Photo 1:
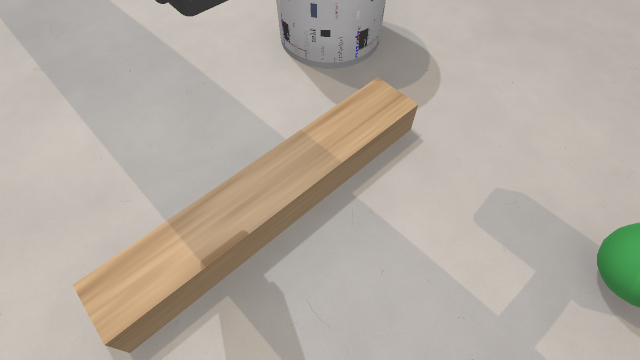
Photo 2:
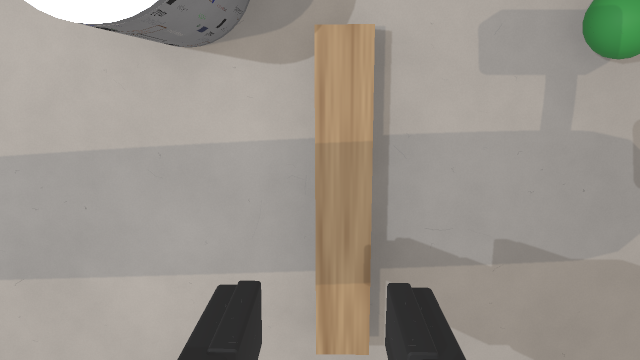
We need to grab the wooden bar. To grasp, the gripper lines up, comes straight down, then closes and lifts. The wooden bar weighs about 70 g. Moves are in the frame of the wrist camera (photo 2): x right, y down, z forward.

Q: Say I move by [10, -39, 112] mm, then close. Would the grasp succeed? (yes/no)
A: yes

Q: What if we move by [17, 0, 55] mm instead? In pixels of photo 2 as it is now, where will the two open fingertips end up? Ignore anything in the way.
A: [315, 279] and [408, 280]

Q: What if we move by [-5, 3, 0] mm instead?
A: [246, 321] and [370, 323]

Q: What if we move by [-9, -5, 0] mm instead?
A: [235, 299] and [359, 300]

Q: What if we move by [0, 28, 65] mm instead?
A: [278, 334] and [366, 336]

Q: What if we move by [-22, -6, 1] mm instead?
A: [194, 295] and [318, 297]

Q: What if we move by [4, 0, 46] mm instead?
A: [283, 283] and [379, 284]

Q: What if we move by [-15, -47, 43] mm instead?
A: [237, 173] and [335, 174]

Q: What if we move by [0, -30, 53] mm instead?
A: [276, 212] and [369, 213]
